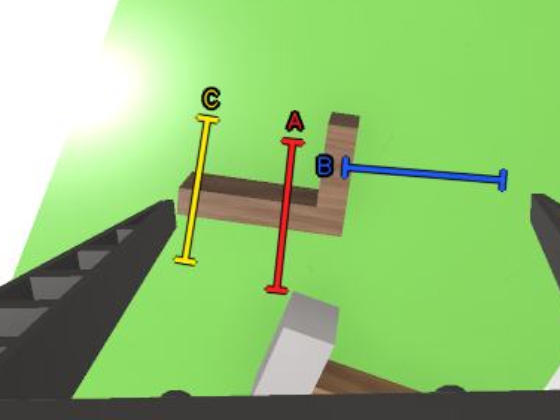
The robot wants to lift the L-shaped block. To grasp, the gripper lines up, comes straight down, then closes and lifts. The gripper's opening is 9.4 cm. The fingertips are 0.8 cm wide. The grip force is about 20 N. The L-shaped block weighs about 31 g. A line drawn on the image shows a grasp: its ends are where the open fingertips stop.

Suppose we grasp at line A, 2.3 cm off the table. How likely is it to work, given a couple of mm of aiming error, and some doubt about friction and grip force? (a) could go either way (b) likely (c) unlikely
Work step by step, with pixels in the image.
Open fingertips: (276, 290) and (292, 141)
Way in: clear.
Between the pads: nothing. They close 0.2 cm short of it.
Answer: c
